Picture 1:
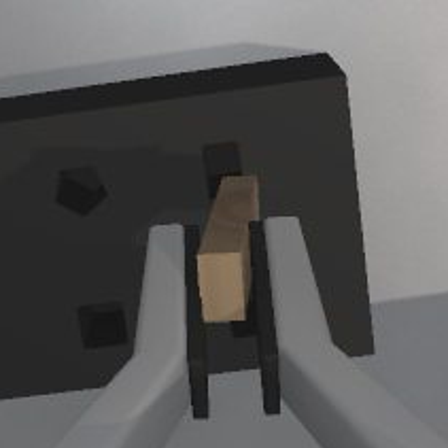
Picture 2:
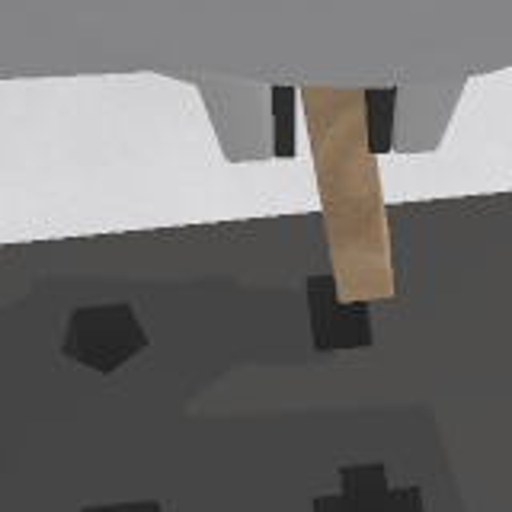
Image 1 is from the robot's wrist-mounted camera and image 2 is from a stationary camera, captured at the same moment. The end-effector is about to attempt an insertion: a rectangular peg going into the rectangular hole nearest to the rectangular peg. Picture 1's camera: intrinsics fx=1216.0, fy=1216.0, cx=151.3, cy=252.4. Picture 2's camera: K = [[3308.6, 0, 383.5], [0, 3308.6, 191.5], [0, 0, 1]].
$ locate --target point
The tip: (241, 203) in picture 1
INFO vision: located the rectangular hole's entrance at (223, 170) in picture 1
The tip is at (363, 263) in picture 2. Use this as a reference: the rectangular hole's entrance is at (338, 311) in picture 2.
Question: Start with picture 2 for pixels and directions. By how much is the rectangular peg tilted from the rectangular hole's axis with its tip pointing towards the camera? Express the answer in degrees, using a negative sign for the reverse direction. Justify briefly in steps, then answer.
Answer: If it were straight, the rectangular peg would be seen about 36° from end-on
It's seen about 36° from end-on
Its tail end leans 36 - 36 = 0°
Answer: 0
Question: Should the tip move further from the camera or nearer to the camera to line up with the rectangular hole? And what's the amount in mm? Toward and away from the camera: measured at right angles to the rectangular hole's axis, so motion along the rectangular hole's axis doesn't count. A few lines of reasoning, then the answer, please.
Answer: Picture 2: tip at (363, 263), rectangular hole at (338, 311)
Picture 1: tip at (241, 203), rectangular hole at (223, 170)
Let g be the gap along the axis, d the offset away from picture 2's camera, and s the offset to the right in picture 2
s ≈ 2.6 mm
In picture 2 it looks 4.8 mm out along the axis: 0.58 g + 0.82 d - 0.01 s = 4.8
In picture 1 it looks 5.5 mm out along the axis: 0.21 g - 0.98 d + 0.06 s = 5.5
Solving: g = 12.3 mm, d = -2.8 mm
Answer: Further, 2.8 mm
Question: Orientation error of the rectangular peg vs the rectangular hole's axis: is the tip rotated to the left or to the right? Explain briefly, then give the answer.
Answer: Tip at (363, 263)
20 mm back along its center line: (343, 145)
If it were straight, that would be at (362, 142)
The difference has a component of 18.8 px to the left
At about 10.26 px/mm, that's 18.8 / 10.26 = 1.8 mm
Its tail end leans asin(1.8 / 20) = 5° that way, so its tip points to the right
Answer: Right
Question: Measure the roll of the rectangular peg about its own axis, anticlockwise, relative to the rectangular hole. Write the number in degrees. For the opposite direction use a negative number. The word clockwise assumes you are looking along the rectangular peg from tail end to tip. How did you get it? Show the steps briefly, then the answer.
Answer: Across its tip, its midline runs from (336, 266) to (390, 260)
Matched to the rectangular hole, that would run from (336, 267) to (390, 258)
So it's rolled about 4° clockwise
Answer: -4
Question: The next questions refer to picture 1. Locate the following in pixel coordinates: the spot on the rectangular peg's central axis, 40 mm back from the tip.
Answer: (222, 279)
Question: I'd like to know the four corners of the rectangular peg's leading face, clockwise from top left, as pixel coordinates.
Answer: (222, 177), (257, 175), (260, 230), (225, 231)
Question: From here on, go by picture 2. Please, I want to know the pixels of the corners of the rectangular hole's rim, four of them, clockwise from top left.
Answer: (304, 277), (362, 271), (373, 345), (314, 352)
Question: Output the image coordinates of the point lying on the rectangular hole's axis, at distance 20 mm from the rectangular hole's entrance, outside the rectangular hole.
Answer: (336, 197)
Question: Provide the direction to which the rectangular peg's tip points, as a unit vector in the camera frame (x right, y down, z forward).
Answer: [0.09, 0.59, 0.80]
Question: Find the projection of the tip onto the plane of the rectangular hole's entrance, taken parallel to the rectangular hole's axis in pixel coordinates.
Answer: (364, 332)
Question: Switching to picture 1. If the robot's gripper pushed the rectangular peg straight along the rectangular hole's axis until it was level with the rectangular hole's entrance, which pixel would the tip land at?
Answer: (239, 186)
